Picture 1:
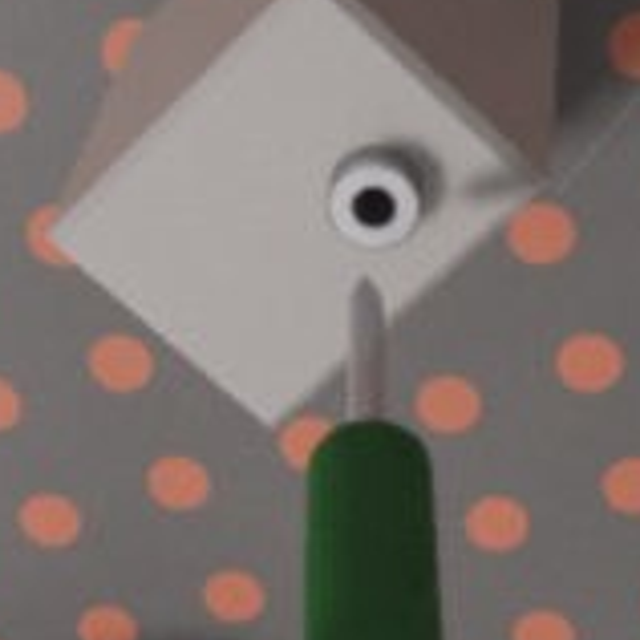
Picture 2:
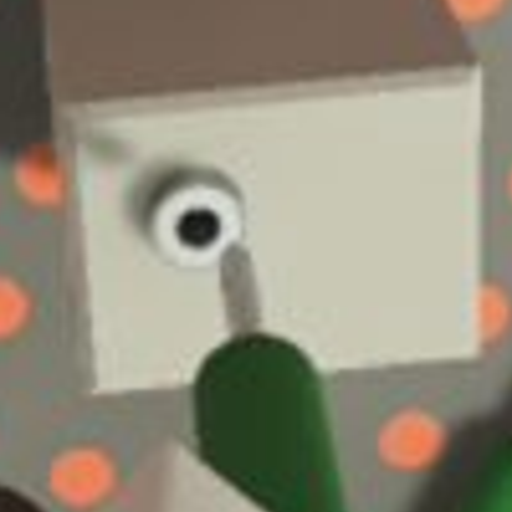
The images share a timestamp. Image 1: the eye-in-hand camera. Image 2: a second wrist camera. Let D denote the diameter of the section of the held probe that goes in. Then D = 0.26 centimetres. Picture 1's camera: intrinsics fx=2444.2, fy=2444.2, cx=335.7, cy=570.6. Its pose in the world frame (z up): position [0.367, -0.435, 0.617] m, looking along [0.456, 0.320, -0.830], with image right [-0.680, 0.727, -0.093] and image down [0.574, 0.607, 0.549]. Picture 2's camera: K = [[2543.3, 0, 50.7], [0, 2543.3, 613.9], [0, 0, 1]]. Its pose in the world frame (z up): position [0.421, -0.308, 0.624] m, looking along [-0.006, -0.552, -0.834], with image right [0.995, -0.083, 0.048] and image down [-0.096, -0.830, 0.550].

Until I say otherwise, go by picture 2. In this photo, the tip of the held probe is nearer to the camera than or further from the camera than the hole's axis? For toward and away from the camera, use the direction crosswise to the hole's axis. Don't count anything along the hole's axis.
nearer

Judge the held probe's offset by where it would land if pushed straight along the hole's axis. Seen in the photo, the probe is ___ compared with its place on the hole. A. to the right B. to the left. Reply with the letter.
A

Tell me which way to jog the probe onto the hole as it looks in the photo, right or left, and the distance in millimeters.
Left, 2.2 millimeters

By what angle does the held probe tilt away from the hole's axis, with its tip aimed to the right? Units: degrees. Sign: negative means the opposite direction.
2

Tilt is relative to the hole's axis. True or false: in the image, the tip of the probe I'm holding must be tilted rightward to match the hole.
False

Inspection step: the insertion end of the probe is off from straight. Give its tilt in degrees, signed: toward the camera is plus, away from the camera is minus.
-5°

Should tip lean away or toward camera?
toward
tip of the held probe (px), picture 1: [365, 276]
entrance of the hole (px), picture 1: [373, 207]
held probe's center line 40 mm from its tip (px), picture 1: [372, 590]
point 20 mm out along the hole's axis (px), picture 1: [350, 331]
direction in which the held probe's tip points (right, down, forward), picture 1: [0.00, -0.57, 0.82]
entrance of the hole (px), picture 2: [198, 228]
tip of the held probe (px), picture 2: [232, 242]
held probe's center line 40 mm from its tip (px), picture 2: [270, 482]
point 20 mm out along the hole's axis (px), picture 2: [226, 351]
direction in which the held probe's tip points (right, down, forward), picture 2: [0.01, -0.48, 0.88]
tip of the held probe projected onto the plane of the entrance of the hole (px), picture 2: [223, 205]
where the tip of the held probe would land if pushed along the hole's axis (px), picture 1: [372, 238]

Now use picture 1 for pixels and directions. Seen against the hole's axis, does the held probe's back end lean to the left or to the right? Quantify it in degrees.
right, 6°

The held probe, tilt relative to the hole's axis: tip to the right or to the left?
left
